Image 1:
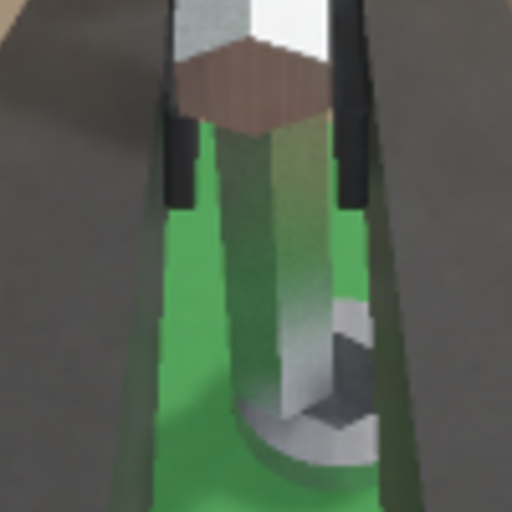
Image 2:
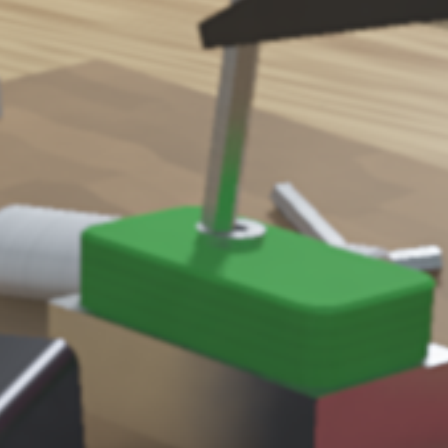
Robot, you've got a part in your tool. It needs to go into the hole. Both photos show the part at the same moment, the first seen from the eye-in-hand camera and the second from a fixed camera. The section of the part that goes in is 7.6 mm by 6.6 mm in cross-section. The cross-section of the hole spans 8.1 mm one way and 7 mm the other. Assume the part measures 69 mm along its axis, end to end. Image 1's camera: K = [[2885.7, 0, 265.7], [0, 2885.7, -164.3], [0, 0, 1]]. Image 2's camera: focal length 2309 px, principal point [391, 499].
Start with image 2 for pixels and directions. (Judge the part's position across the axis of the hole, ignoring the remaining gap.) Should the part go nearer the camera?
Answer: No
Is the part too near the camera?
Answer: Yes
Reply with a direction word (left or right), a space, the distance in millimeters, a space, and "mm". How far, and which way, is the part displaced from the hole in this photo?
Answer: left 2.7 mm
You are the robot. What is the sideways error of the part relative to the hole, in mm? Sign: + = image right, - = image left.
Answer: -2.7 mm
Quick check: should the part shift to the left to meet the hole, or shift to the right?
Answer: It should shift to the right.
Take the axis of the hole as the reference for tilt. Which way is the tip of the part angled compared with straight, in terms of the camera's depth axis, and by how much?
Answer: Away from the camera, 7.3°
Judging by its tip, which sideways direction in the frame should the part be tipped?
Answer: Right
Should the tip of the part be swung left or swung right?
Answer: It should be swung right.
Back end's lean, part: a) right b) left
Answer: a
